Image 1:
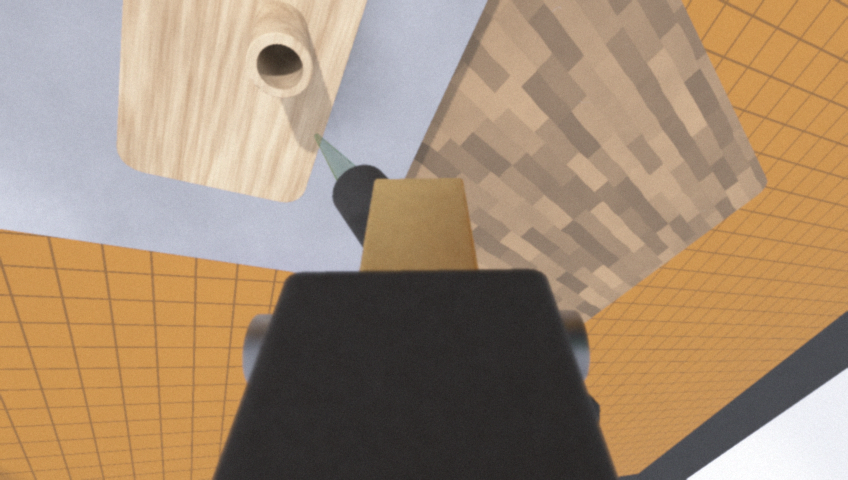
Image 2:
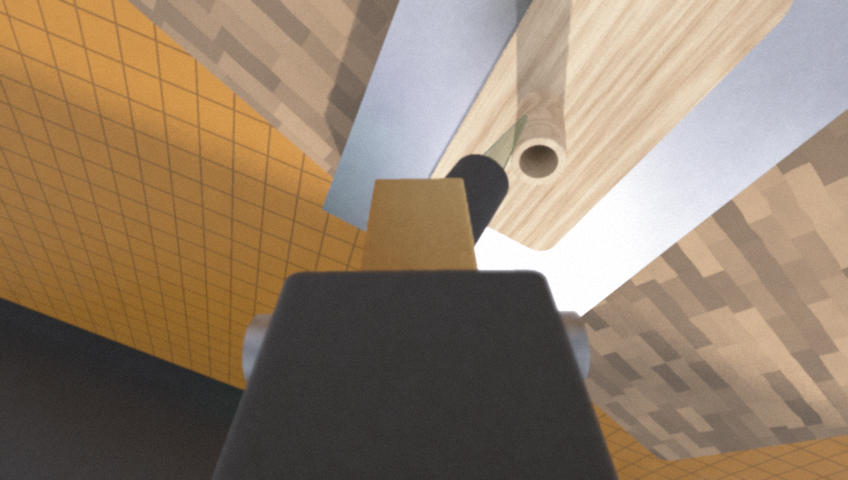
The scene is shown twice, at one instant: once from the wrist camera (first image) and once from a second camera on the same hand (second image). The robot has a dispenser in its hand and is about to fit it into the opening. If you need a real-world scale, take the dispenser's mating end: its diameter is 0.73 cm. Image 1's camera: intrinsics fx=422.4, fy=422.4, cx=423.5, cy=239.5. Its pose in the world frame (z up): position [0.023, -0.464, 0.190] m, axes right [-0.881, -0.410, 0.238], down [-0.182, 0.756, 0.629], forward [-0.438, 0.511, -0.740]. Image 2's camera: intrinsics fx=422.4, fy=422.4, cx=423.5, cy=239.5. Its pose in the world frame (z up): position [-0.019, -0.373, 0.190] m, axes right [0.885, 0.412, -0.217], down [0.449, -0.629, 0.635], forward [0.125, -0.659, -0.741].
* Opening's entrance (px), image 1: [280, 67]
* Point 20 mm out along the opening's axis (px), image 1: [278, 97]
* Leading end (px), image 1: [316, 136]
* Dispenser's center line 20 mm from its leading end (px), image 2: [499, 153]
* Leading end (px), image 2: [525, 117]
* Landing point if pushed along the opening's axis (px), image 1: [315, 125]
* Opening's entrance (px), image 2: [538, 162]
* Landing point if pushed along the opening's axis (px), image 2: [526, 107]
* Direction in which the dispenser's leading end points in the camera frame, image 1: [-0.47, -0.54, 0.70]
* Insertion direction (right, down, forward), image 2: [0.22, -0.63, 0.74]
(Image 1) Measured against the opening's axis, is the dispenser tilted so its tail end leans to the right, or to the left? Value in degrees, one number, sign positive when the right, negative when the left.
14
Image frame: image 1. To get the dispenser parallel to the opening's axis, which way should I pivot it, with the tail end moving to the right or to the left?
Left
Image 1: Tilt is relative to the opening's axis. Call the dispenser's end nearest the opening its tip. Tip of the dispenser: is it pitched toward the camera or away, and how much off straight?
Away, 4°
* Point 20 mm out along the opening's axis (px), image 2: [537, 199]
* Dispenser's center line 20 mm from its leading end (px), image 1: [341, 167]
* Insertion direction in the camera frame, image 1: [-0.24, -0.63, 0.74]
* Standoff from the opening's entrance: 0.67 cm
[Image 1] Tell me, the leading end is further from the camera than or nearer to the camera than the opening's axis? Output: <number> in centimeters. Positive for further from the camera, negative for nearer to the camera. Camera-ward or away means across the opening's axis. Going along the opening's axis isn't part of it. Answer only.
1.54
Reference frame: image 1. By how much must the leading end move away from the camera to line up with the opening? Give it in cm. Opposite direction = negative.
-1.54
